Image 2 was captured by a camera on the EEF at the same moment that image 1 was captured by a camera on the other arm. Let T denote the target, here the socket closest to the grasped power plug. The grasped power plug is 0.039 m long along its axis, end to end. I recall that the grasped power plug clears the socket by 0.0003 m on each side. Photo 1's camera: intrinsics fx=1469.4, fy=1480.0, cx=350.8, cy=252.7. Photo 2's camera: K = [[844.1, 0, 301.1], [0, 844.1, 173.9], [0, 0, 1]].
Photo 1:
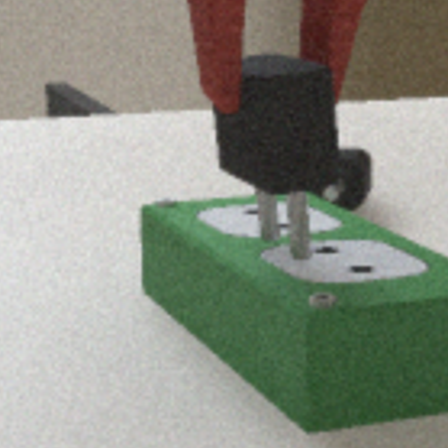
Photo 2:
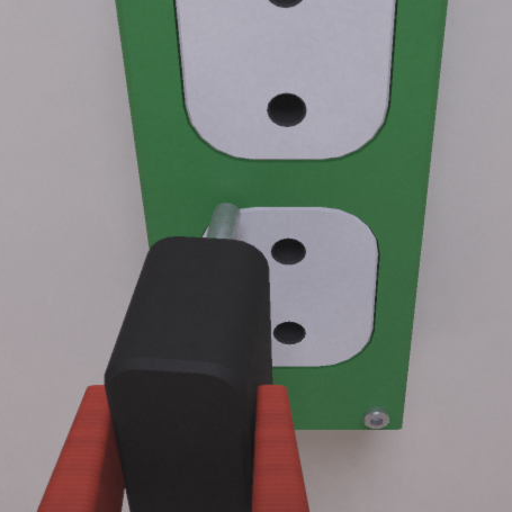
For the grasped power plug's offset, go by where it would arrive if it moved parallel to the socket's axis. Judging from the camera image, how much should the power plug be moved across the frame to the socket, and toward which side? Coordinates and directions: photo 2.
10 mm toward the right

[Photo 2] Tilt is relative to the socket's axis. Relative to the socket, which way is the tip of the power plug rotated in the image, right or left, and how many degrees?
Right, 5 degrees

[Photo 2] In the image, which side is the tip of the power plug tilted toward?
Right

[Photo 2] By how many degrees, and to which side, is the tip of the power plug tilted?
5° to the right

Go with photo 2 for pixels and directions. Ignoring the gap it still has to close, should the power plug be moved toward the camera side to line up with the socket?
No

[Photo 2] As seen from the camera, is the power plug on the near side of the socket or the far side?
near
